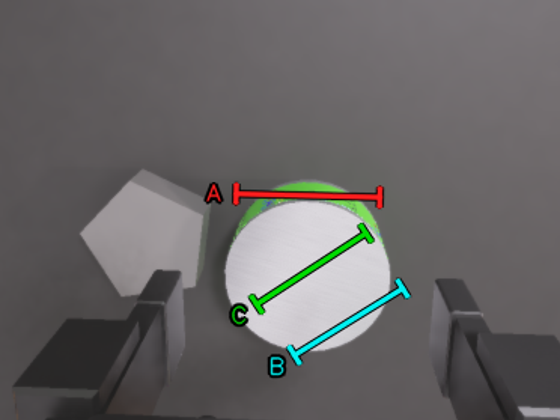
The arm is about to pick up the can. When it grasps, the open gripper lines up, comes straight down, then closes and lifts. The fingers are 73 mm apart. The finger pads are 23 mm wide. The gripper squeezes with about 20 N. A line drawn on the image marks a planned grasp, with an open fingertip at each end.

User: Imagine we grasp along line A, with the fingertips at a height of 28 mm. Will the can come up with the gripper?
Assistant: No
